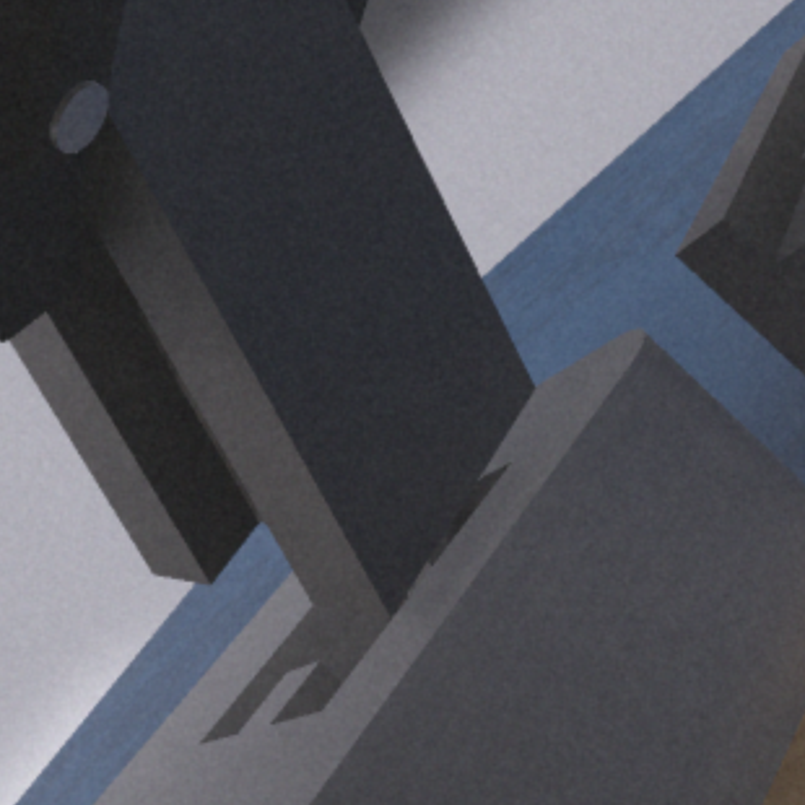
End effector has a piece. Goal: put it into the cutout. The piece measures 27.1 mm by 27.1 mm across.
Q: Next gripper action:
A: Tilt the piece's back end 12° left and 26° to the far side, pivoting on its tip. Turn it 5° clockwise, as seen from its back end. Shift the piece 0.0074 m left and 0.0130 m to the far side. Then push it straight in.

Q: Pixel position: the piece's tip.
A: [341, 483]

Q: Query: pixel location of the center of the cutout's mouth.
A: [349, 608]

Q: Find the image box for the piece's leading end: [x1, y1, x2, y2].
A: [159, 388, 531, 613]

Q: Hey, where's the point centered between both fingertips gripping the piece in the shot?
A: [136, 155]

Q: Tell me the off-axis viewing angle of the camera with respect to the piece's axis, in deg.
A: 58°

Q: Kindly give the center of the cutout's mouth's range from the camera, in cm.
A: 12.3 cm

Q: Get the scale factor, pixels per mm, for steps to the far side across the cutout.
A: 2.1

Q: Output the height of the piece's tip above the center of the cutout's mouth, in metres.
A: 0.0104 m

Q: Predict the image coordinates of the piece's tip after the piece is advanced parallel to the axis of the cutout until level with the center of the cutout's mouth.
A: [426, 572]

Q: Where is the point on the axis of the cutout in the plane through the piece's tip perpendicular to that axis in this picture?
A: [275, 527]
